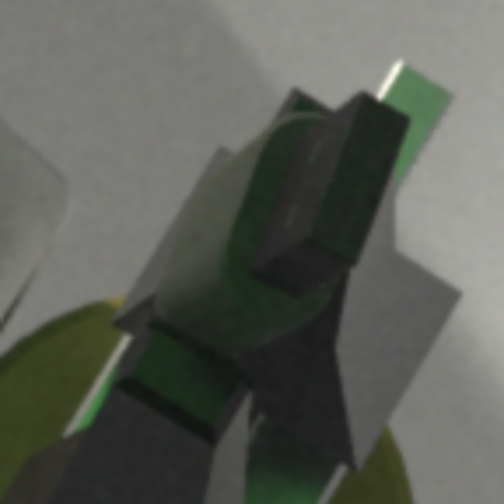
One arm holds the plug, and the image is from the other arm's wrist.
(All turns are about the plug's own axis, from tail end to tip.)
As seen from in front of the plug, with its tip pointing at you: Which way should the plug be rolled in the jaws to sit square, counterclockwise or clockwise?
clockwise
